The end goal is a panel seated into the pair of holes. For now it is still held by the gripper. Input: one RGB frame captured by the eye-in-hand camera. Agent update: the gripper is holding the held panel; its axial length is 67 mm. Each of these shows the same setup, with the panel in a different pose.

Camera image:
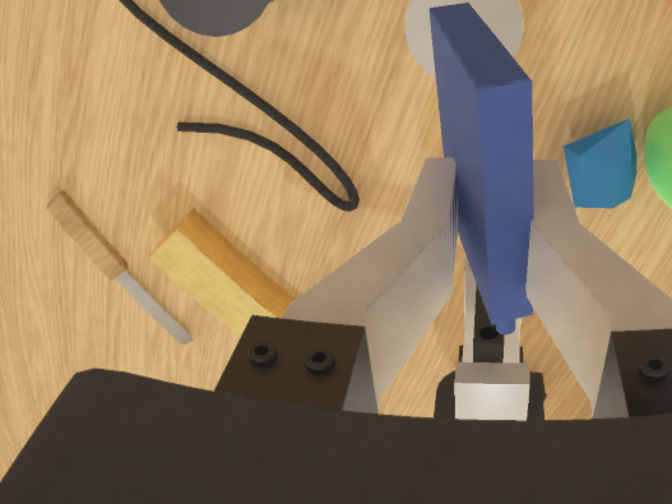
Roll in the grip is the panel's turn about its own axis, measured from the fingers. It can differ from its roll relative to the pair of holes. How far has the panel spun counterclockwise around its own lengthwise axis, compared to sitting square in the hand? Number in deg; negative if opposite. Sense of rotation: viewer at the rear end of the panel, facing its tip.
+16

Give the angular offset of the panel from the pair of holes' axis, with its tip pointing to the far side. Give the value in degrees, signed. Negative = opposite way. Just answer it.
+7

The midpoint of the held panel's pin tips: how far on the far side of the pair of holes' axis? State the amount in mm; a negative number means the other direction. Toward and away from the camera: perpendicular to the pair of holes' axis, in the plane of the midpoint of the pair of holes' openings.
-8.2
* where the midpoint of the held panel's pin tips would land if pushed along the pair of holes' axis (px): [487, 313]

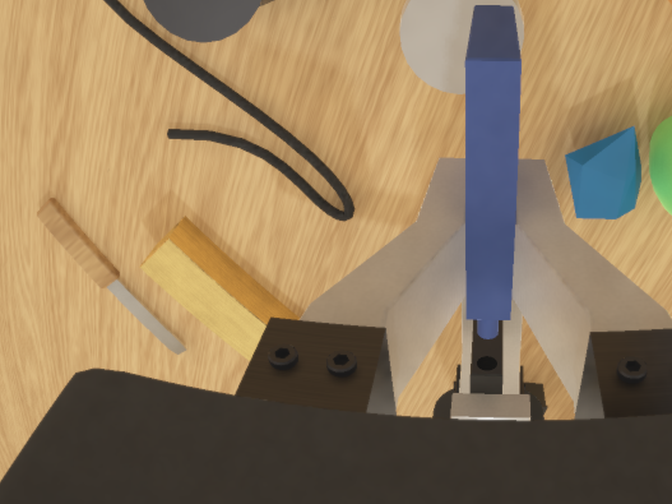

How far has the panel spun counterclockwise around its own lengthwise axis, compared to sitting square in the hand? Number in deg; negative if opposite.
0

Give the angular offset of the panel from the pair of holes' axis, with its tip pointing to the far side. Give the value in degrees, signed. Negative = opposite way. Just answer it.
0

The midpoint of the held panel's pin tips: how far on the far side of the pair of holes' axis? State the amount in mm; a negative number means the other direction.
0.0
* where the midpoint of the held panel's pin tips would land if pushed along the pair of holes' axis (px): [488, 320]

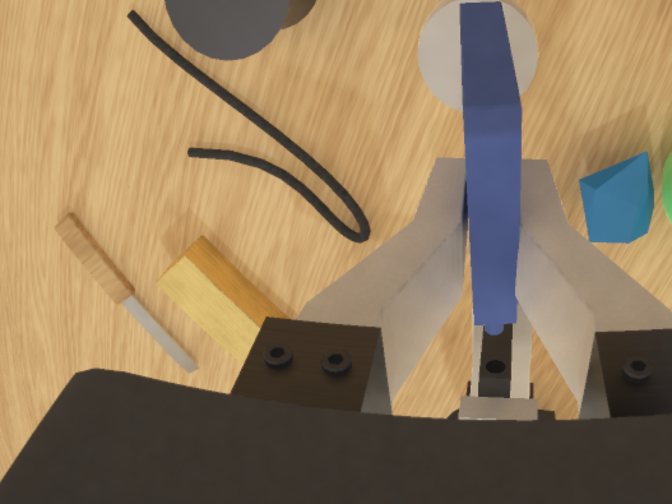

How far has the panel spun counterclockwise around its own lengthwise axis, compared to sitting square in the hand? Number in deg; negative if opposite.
+4

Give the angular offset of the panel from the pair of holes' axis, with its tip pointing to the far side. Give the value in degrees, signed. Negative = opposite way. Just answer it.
+15

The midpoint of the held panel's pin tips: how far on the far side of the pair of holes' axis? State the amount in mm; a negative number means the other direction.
+3.1
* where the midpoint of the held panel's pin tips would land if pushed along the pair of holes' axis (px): [489, 319]

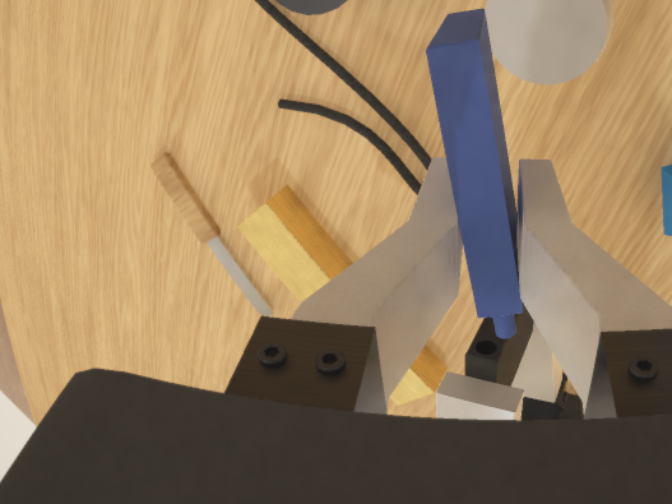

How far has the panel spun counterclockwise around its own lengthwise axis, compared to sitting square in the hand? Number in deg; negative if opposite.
0

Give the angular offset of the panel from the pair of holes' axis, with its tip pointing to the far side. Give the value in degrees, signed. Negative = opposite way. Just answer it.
-3

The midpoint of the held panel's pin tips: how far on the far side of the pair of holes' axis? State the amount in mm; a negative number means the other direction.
0.0
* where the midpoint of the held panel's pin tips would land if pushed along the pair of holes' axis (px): [505, 306]

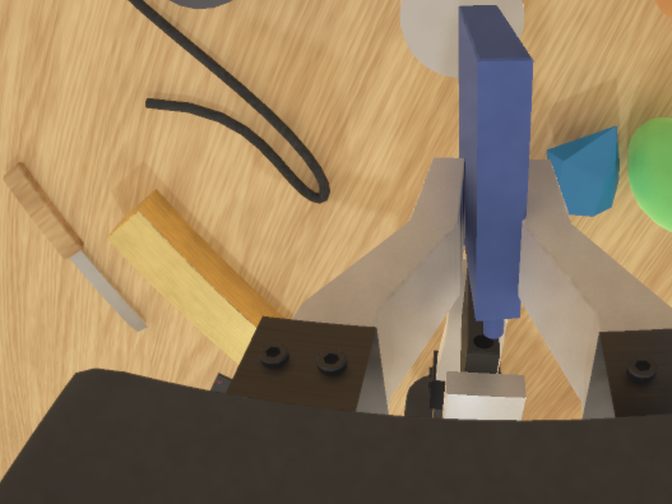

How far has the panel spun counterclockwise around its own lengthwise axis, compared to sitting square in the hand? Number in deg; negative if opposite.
+8

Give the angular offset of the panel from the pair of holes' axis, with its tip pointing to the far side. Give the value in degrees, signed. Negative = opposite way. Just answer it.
+1

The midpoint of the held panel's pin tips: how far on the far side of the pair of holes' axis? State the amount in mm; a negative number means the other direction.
-2.5
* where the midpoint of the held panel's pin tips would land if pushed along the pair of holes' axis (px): [483, 306]

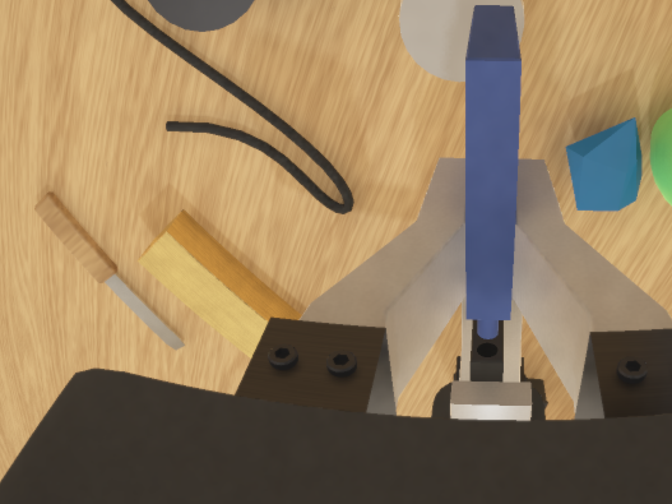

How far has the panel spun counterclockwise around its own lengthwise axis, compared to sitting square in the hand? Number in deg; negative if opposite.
0

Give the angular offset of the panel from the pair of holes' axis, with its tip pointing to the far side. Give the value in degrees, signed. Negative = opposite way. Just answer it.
0

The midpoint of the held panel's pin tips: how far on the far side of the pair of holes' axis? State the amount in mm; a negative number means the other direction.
0.0
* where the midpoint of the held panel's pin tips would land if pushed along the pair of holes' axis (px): [488, 306]

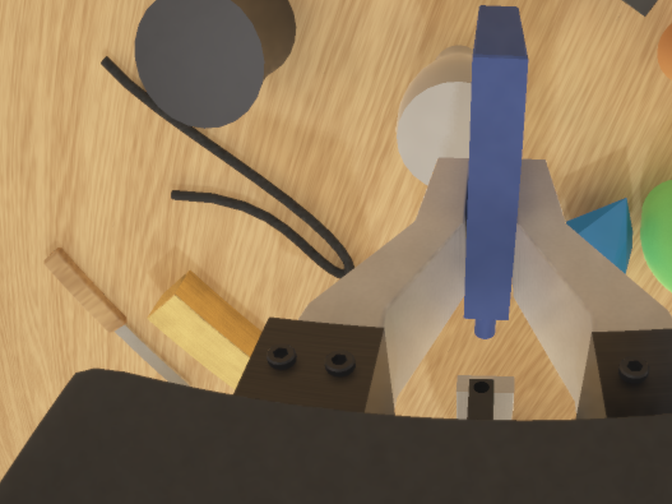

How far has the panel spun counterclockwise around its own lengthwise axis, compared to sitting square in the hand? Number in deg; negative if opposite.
0

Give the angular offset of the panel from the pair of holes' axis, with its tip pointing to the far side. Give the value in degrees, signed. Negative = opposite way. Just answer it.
-1

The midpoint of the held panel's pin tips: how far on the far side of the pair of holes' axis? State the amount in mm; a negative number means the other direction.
+8.0
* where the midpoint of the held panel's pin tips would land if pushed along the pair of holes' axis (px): [482, 406]

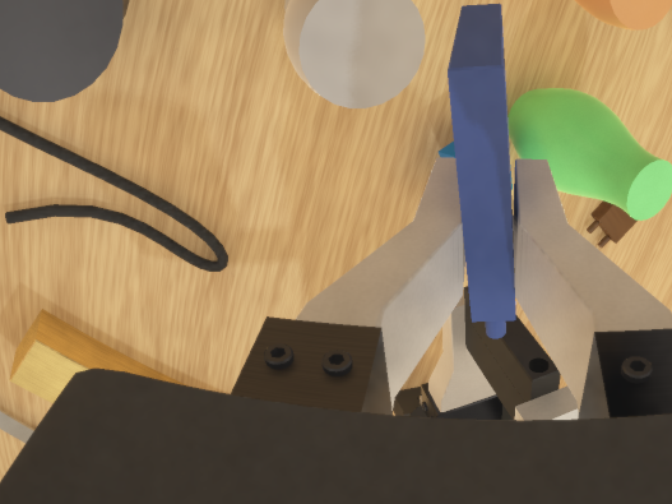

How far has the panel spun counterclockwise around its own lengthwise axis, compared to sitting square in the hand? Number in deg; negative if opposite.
0

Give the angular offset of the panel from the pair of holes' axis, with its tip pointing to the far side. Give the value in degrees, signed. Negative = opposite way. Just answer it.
+2

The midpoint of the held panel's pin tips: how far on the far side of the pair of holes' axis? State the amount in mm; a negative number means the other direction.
+4.3
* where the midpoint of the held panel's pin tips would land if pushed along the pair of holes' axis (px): [496, 314]
